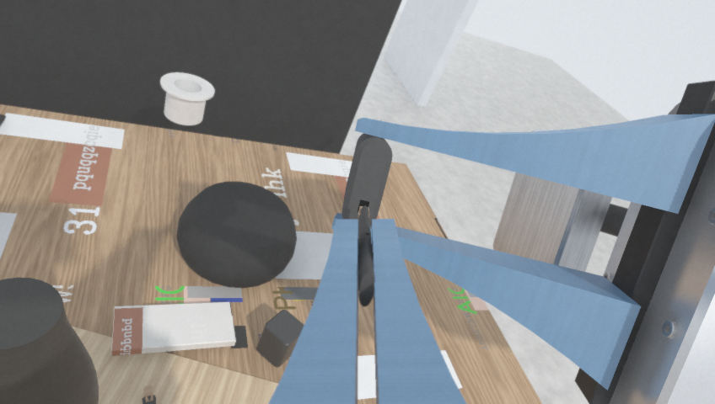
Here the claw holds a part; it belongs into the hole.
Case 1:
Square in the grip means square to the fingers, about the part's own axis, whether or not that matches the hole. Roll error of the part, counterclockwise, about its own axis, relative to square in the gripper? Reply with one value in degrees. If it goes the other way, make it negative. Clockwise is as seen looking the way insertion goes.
-10

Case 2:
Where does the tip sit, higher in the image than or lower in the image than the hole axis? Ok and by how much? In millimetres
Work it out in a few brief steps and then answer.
Tip at (363, 212), hole at (363, 206)
Gap along the axis ≈ 8.2 mm
Pushed straight in, it lands at (363, 206)
Its miss has a component of 0.2 px up in the image
Scale that way ≈ 3.16 px/mm
Offset = 0.2 / 3.16 = 0.1 mm
Answer: higher, 0.1 mm

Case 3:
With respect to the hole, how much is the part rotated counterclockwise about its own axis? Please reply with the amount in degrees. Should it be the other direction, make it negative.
5

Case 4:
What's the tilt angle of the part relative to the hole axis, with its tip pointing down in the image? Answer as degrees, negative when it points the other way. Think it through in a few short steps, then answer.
Tip at (363, 212)
50 mm back along its center line: (366, 275)
If it were straight, that would be at (365, 274)
The difference has a component of 0.5 px down in the image
At about 5.15 px/mm, that's 0.5 / 5.15 = 0.1 mm
Its tail end leans asin(0.1 / 50) = 0° that way
Answer: 0
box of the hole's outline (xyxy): [357, 199, 369, 214]
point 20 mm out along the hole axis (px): (364, 223)
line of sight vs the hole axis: 12 degrees
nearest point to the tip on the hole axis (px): (363, 212)
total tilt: 0 degrees
